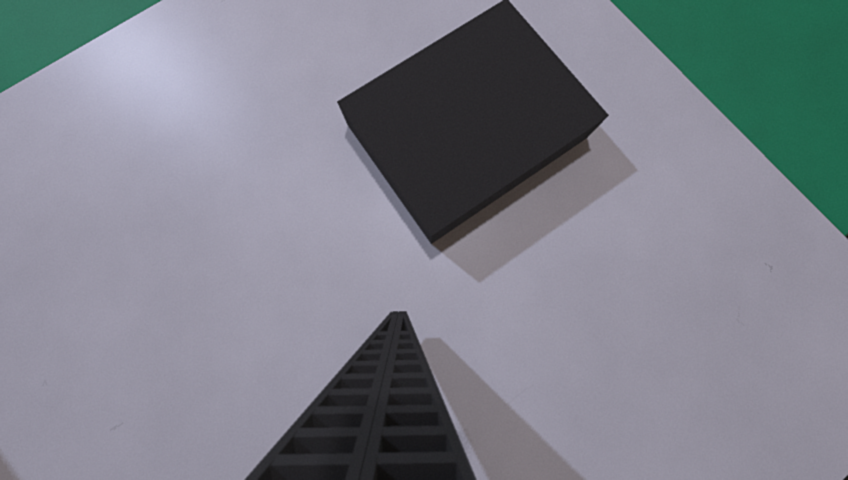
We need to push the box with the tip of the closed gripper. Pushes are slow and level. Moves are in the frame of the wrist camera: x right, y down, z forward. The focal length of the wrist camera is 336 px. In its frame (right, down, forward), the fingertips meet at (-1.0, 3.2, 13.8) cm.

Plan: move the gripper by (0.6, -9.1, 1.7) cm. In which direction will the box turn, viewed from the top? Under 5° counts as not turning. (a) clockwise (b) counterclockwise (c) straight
a

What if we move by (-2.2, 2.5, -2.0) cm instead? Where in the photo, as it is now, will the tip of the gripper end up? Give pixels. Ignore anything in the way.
(332, 402)

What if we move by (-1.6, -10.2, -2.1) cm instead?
(348, 41)
